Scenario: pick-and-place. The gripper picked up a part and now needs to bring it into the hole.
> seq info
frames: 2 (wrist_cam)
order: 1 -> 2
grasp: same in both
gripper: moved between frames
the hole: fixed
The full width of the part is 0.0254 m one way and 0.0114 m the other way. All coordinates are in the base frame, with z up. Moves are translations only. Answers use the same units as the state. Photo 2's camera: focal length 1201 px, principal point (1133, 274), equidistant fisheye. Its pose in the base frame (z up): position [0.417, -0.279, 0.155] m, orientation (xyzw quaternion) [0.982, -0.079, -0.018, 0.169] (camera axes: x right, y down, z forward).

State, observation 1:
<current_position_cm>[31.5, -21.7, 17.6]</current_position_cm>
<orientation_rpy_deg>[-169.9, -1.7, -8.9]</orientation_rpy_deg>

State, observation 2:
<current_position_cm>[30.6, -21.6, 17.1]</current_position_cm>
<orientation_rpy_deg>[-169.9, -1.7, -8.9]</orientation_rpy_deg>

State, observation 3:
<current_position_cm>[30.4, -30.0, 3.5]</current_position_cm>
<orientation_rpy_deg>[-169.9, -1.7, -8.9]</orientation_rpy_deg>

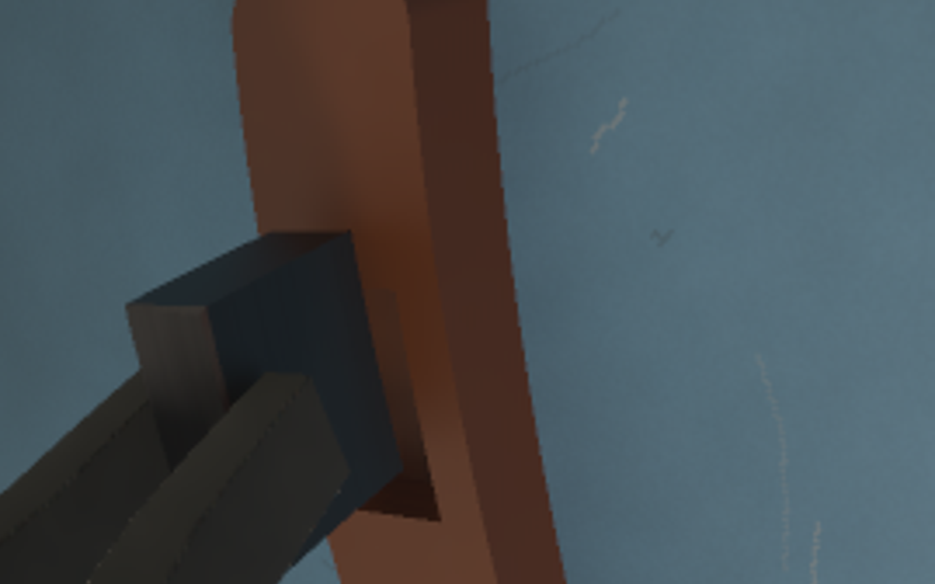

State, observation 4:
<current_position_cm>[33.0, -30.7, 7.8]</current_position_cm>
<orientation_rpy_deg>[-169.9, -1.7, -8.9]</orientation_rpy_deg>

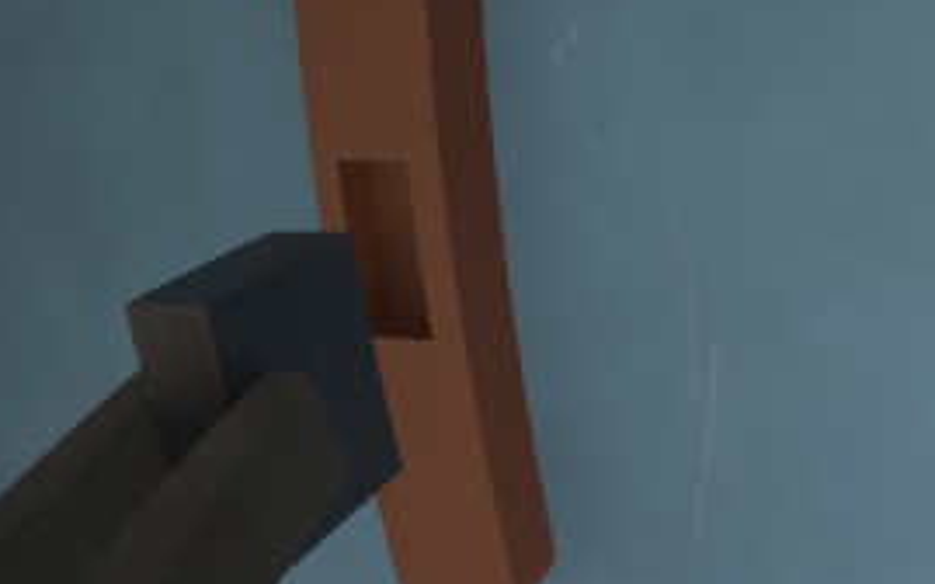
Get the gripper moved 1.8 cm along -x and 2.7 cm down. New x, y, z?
[31.2, -30.7, 5.1]
